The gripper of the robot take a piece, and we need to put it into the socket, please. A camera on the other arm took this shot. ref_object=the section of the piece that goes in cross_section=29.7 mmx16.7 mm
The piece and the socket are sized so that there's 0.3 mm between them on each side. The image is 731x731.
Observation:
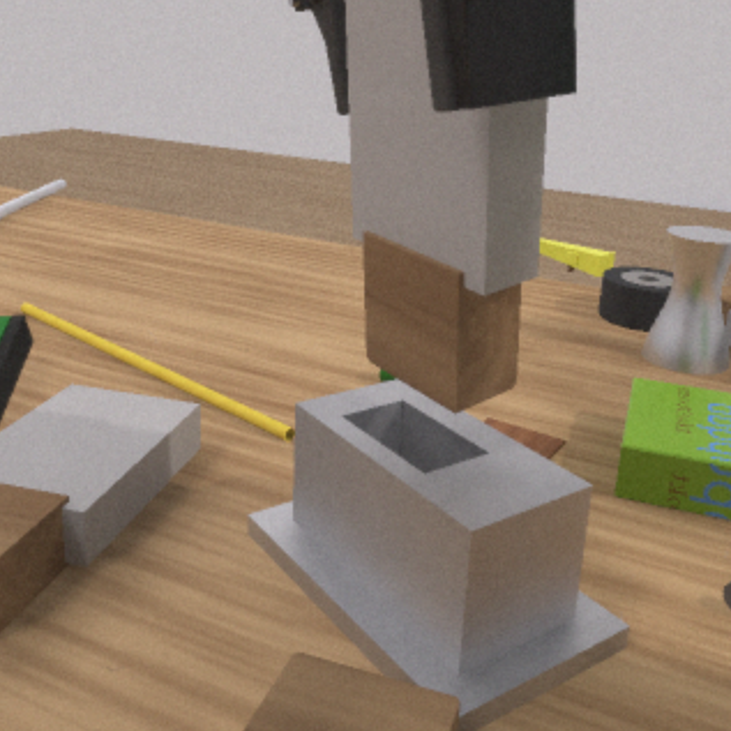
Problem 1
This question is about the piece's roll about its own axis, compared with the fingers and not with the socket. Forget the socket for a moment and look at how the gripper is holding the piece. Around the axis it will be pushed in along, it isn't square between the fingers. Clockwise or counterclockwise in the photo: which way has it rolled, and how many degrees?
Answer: counterclockwise, 17 degrees

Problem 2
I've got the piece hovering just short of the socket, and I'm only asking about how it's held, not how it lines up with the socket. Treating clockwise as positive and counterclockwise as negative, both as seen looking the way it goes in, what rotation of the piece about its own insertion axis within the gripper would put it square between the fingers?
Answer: 17°

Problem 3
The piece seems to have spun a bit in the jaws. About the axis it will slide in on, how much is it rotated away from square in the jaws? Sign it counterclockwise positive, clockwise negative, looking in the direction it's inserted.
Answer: 17°

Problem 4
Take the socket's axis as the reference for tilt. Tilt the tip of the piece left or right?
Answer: Left

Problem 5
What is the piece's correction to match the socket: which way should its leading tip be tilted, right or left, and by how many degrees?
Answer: Left, 3 degrees

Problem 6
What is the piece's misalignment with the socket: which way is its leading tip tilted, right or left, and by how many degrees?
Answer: Right, 3 degrees

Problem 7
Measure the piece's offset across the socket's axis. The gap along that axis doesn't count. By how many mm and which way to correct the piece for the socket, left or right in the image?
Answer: 4.7 mm left

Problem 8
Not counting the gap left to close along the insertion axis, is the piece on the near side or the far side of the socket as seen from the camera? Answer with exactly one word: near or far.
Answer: far

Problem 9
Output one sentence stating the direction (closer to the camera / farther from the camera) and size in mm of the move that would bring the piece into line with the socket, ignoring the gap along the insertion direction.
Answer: Move it 2.5 mm closer to the camera.

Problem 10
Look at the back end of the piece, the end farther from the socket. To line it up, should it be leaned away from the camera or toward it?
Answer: Away
